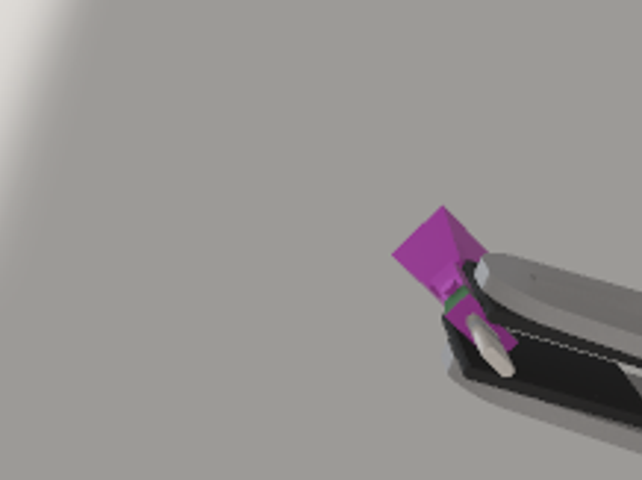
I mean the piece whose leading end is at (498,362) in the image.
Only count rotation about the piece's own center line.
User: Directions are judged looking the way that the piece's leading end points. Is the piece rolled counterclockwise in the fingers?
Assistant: yes
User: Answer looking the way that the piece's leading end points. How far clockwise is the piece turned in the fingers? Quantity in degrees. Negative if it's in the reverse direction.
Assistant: -26
